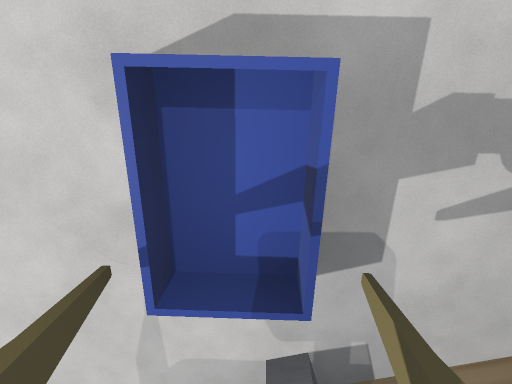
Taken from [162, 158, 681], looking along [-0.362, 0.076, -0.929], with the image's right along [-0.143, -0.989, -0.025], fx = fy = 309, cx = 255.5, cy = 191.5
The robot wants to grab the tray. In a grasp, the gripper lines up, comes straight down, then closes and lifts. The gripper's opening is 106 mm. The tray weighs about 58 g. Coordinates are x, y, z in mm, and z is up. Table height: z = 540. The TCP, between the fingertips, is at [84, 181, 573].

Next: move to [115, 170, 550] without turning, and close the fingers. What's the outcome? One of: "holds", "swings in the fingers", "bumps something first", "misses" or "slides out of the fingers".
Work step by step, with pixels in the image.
Open fingertips: [135, 181] and [370, 187]
Their height above the table: 10 mm
Way in: clear.
The fingers overlap it by 21 mm from their tips.
Width at the pads: 75 mm
Once gripped, the pads press on it head-on.
Weight: about 58 g
Center of mass: [232, 190], 3 mm horizontally from the middle of where it's gripped
The pads can hold that.
Answer: holds
